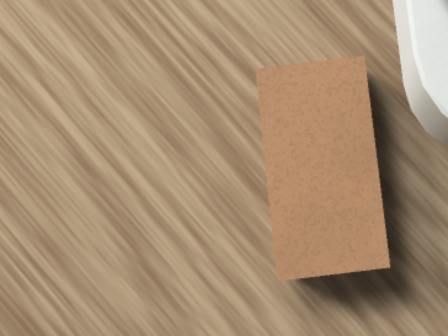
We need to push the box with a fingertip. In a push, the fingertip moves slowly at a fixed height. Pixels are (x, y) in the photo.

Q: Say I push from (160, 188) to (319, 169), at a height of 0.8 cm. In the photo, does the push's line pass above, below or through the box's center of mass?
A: Through it

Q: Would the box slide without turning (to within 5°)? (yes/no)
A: yes
